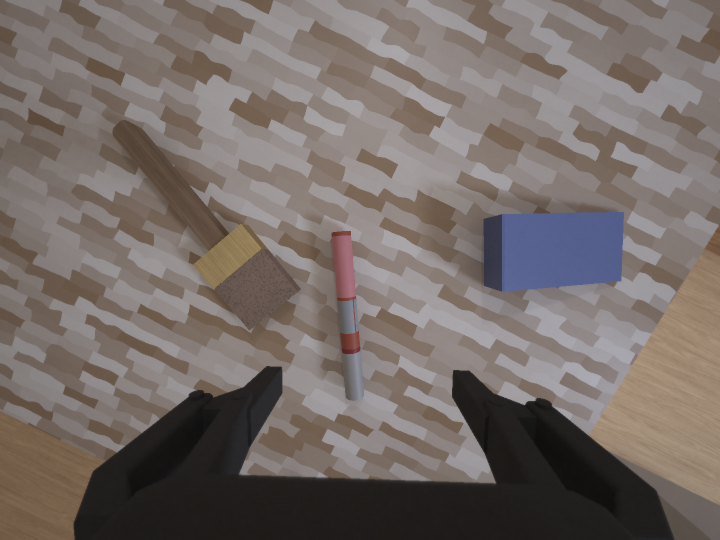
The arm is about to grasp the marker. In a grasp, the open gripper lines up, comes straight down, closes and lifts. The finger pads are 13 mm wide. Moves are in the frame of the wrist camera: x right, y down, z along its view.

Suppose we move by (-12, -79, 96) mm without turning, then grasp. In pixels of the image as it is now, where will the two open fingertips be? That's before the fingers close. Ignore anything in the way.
(303, 234) and (395, 235)

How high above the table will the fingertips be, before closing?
8 mm

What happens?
It's held firmly, and lifts cleanly.
